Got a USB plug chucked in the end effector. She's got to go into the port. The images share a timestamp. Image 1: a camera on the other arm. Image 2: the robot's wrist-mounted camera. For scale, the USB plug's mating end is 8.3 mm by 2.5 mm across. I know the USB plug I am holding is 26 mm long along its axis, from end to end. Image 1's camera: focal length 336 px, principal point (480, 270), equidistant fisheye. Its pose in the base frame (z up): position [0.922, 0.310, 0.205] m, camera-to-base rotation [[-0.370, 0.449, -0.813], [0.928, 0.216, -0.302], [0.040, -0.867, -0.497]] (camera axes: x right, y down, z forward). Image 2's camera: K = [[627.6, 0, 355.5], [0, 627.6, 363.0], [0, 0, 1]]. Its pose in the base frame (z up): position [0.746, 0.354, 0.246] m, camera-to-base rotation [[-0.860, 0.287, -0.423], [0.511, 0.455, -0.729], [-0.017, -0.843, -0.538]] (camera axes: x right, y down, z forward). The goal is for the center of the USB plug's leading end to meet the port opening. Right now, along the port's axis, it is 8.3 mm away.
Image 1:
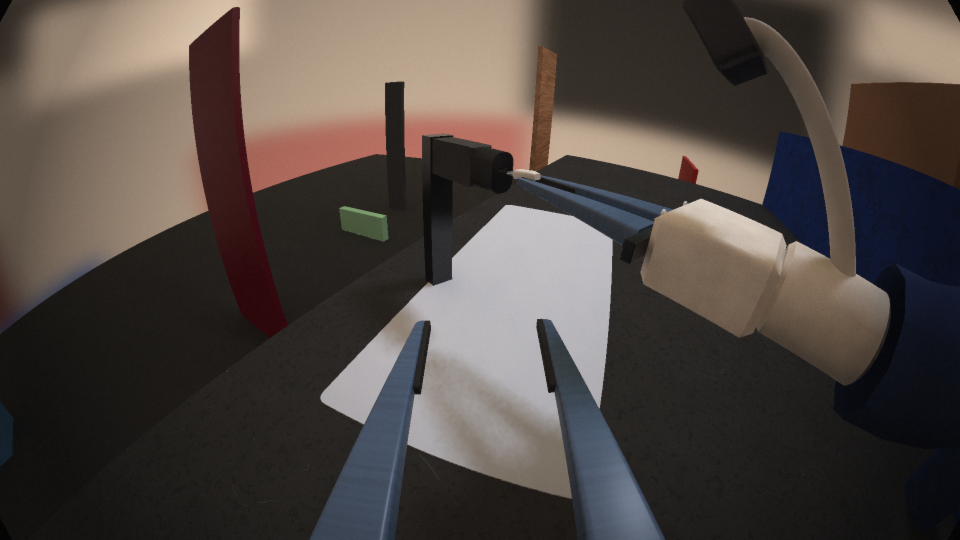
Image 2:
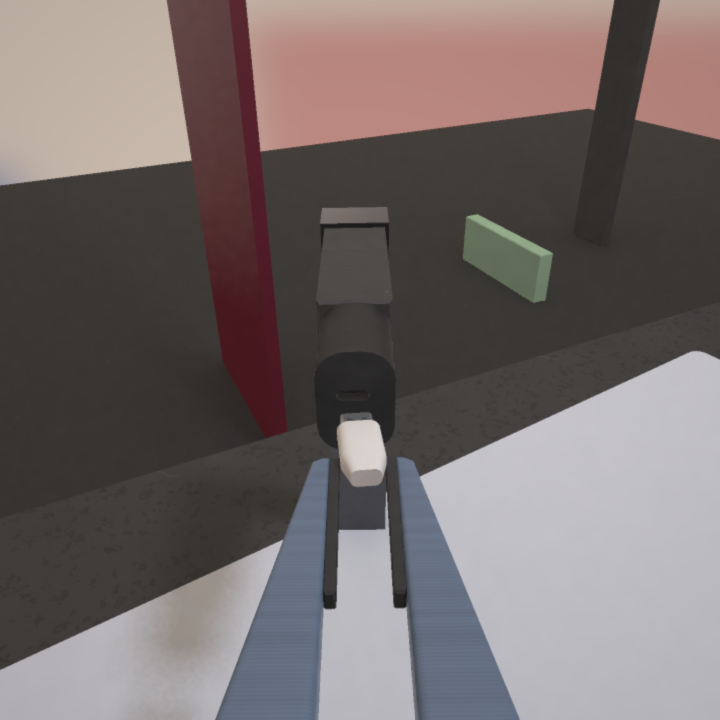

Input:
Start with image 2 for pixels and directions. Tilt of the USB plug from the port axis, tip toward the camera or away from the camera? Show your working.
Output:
If it were straight, the USB plug would be seen about 37° from end-on
It's seen about 31° from end-on
Its rear end leans 37 - 31 = 6° toward the camera, so its tip points away from the camera
=> Away

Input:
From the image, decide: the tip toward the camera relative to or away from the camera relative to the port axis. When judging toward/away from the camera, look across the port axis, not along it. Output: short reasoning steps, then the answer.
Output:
Image 2: tip at (355, 416), port at (353, 395)
Image 1: tip at (510, 172), port at (502, 169)
Let g be the gap along the axis, d the offset away from image 2's camera, and s the offset to the right in image 2
s ≈ 0.7 mm
In image 2 it looks 5.4 mm out along the axis: 0.58 g + 0.81 d = 5.4
In image 1 it looks 0.5 mm across the axis (down is positive): 0.96 d - 0.3 s = 0.5
Solving: g = 8.3 mm, d = 0.7 mm
=> Away

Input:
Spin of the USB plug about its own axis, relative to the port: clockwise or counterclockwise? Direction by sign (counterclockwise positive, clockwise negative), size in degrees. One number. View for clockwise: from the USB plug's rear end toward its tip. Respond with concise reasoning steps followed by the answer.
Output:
Across its tip, its midline runs from (339, 417) to (371, 415)
Matched to the port, that would run from (339, 417) to (371, 415)
So it's rolled about 0°
=> 0

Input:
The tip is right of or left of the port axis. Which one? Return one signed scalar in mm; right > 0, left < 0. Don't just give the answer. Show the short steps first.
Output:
Tip at (355, 416), port at (353, 395)
Gap along the axis ≈ 8.3 mm
Pushed straight in, it lands at (355, 397)
Its miss has a component of 2.7 px right
Scale that way ≈ 3.71 px/mm
Offset = 2.7 / 3.71 = 0.7 mm
=> 0.7

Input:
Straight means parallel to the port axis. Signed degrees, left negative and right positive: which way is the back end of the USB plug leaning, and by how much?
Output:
+5°

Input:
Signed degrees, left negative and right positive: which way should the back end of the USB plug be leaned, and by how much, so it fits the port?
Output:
-5°
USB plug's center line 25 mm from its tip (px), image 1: (536, 176)
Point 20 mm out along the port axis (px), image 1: (520, 175)
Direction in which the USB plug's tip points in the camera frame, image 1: [-0.68, -0.29, 0.67]
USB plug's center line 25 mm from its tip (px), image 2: (365, 474)
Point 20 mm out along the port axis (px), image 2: (352, 443)
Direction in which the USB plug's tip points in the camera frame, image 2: [-0.09, -0.44, 0.89]
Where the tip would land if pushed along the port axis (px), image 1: (502, 170)
